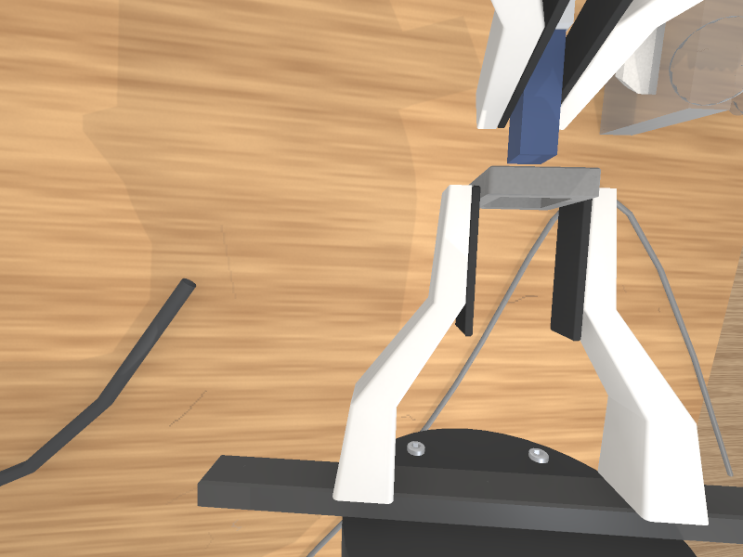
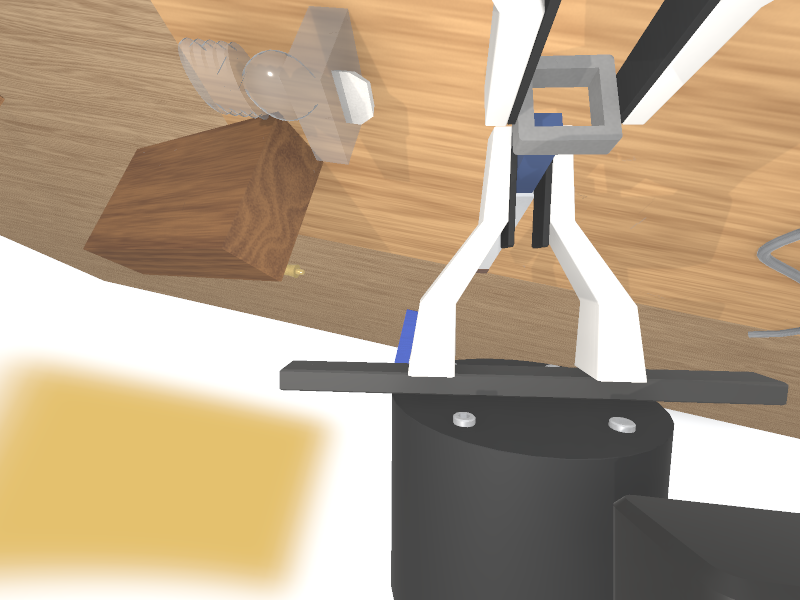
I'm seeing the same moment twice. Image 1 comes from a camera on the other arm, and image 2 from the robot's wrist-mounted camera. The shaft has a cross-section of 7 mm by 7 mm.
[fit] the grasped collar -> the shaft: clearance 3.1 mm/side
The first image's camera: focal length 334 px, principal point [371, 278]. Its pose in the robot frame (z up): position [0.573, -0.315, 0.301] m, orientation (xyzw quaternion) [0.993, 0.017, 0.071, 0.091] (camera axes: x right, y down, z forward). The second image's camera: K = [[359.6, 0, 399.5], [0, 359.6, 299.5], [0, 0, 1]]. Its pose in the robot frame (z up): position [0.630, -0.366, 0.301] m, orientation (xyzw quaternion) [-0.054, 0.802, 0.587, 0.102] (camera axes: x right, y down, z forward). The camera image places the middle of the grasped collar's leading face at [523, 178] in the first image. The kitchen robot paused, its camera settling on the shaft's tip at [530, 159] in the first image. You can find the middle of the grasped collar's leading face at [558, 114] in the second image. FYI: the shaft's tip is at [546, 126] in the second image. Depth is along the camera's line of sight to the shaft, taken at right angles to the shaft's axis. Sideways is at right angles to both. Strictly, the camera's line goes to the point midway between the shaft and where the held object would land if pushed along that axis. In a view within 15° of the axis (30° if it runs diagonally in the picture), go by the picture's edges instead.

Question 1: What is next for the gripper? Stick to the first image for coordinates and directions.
It's lined up and straight, so guide it straight on.
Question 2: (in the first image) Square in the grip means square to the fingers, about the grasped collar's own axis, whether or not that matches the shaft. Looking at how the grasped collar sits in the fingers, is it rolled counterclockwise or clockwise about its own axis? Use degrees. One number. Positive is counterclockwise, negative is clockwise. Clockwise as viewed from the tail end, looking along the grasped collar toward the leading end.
0.0
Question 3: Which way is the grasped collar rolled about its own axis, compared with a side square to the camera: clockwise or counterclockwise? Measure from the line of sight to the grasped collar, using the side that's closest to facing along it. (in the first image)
Clockwise
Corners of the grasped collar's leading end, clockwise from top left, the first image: [464, 186], [490, 165], [603, 167], [549, 188]
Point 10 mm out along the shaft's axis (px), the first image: [527, 210]
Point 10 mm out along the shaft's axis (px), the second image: [564, 91]
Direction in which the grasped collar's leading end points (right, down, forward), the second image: [0.06, 0.21, 0.98]
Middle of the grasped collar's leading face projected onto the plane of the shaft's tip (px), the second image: [551, 126]
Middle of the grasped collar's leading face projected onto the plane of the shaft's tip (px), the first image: [525, 159]
